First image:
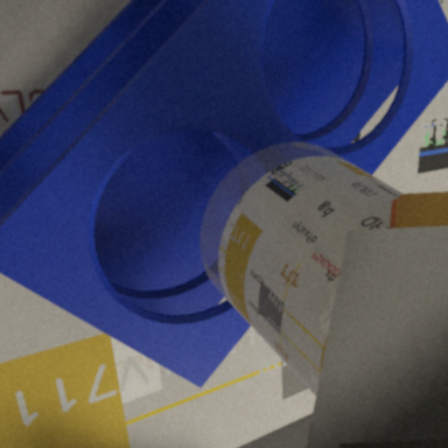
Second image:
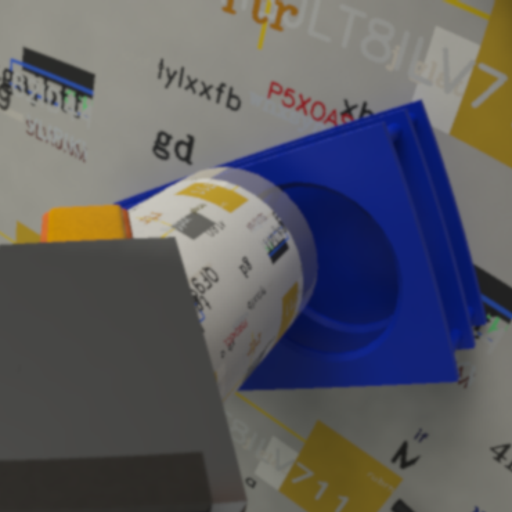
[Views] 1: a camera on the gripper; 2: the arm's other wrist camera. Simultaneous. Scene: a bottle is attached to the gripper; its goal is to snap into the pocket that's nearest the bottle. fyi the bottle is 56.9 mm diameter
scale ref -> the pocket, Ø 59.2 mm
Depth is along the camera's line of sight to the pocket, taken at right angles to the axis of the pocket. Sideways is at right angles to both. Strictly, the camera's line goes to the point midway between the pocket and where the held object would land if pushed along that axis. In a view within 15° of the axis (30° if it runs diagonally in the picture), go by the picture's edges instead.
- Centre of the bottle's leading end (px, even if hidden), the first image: x=284, y=228
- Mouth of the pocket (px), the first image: x=198, y=229
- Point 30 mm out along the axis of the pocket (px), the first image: x=250, y=262
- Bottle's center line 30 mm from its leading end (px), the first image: x=334, y=268
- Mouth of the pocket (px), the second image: x=312, y=276
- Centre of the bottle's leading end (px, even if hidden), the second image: x=236, y=251
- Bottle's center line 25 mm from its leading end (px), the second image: x=200, y=281
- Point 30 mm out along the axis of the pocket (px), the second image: x=267, y=316
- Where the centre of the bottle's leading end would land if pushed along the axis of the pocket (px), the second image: x=253, y=239
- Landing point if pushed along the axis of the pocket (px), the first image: x=265, y=218

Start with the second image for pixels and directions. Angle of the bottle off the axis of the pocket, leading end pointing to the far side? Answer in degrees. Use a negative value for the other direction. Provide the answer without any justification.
6

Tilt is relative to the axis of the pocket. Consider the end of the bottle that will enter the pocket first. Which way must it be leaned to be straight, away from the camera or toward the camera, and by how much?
Toward the camera, 6°

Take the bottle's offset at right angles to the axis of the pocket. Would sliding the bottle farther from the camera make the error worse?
Yes

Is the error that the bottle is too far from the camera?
Yes

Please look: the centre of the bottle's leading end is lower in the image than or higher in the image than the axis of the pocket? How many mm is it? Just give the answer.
Higher, 21.5 mm

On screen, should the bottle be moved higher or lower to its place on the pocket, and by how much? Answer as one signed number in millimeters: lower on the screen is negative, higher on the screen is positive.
-21.5 mm
